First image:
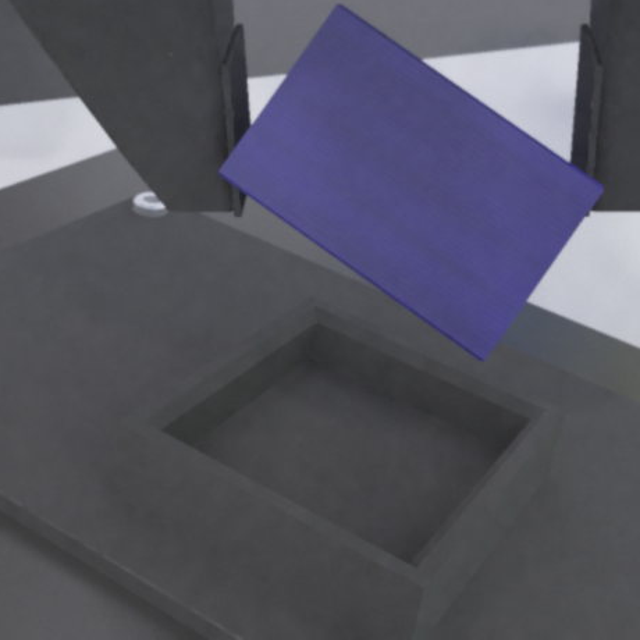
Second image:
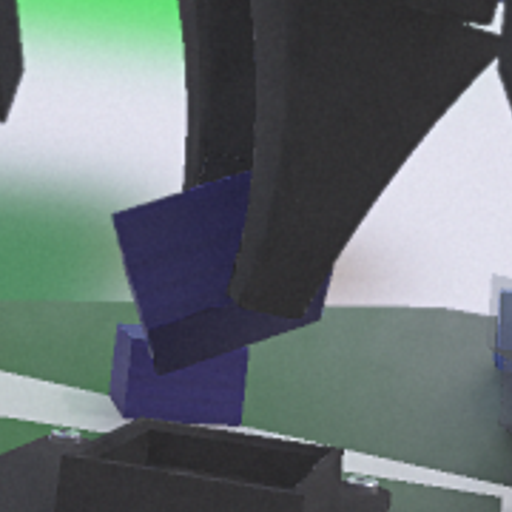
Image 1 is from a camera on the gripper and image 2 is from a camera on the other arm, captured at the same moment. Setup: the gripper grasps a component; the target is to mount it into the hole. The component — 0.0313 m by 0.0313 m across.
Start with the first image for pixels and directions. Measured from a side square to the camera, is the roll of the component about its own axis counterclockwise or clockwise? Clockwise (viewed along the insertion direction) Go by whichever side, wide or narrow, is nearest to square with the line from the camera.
Clockwise
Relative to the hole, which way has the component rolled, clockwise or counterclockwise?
Counterclockwise
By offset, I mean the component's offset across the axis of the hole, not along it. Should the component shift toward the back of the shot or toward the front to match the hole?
Toward the back
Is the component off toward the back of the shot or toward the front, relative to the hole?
Toward the front
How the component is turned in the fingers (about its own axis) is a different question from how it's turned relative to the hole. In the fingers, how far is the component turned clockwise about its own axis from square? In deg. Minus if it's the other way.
3
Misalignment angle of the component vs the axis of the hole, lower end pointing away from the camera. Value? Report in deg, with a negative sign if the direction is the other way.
-22
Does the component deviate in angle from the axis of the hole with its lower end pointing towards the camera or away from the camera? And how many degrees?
Towards, 22°
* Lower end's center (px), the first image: [362, 259]
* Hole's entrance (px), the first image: [357, 415]
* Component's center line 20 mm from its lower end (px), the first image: [466, 110]
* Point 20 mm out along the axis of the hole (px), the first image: [385, 267]
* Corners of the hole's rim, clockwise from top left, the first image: [160, 420], [318, 313], [533, 410], [411, 554]
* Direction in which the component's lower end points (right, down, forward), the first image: [-0.57, 0.82, -0.02]
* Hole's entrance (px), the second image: [212, 451]
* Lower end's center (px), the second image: [241, 325]
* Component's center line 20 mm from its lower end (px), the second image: [204, 219]
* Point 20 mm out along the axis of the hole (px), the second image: [225, 330]
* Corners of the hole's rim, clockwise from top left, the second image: [88, 454], [151, 421], [323, 449], [287, 487]
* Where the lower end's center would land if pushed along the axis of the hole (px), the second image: [227, 456]
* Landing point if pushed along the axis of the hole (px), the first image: [332, 421]
